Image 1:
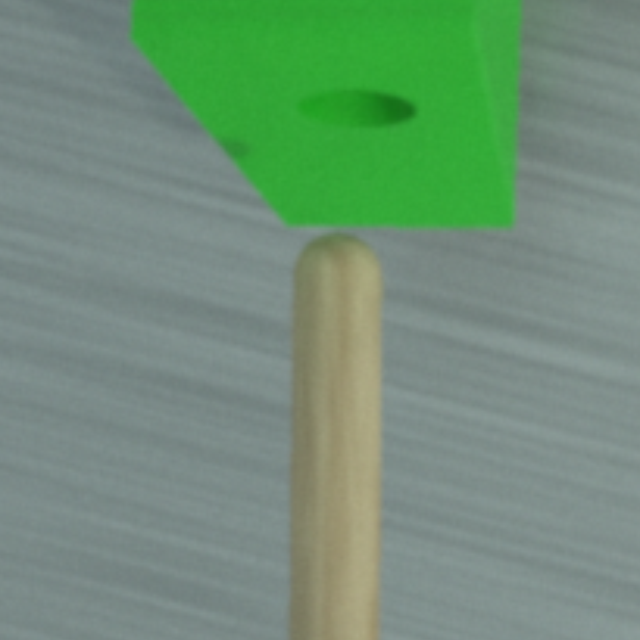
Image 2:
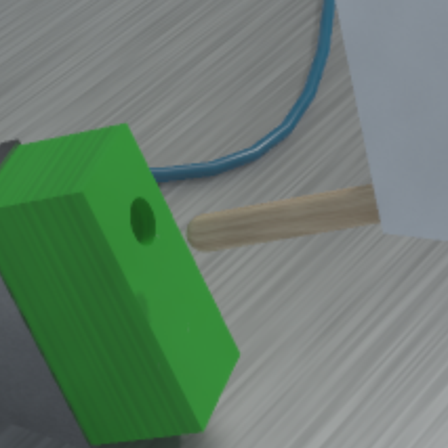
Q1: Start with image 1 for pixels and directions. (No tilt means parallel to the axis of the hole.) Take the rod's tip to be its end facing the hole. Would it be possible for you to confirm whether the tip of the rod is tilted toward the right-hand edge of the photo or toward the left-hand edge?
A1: It is tilted toward the left-hand edge.
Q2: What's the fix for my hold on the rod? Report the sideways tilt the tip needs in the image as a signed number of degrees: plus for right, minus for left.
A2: 2°
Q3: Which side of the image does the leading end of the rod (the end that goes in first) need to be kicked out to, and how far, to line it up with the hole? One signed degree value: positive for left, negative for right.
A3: -2°
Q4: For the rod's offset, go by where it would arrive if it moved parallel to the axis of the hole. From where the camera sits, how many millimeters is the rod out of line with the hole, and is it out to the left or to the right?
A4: 1.2 mm, to the left
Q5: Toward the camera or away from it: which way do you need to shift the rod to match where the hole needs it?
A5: Toward
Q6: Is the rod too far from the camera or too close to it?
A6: Too far from the camera, by 4.3 mm.
